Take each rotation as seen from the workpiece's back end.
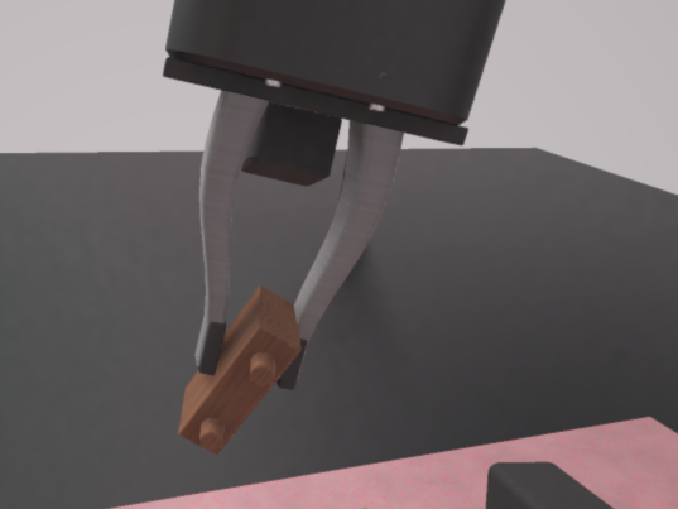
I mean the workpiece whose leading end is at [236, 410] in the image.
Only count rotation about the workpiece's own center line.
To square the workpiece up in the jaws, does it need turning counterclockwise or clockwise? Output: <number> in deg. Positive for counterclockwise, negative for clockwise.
-18

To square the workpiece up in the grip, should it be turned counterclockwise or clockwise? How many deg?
Clockwise, 18°
